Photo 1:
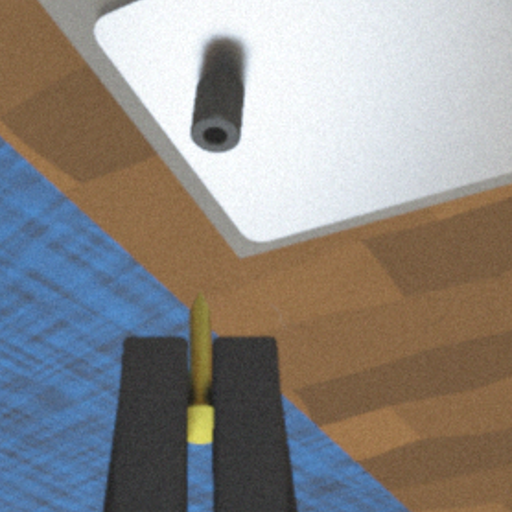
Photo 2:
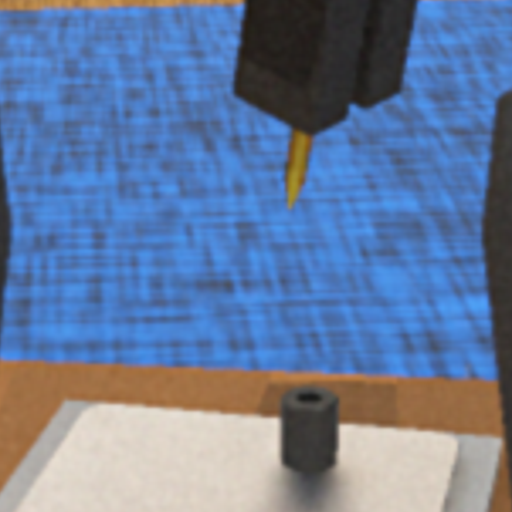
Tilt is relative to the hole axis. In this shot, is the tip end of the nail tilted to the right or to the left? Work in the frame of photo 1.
It's tilted to the left.
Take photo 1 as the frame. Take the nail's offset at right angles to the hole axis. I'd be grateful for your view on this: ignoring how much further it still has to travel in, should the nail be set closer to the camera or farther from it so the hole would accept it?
closer
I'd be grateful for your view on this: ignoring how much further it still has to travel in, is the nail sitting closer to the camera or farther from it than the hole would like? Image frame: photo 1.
farther
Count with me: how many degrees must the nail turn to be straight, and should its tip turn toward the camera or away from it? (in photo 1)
15 degrees, toward the camera.
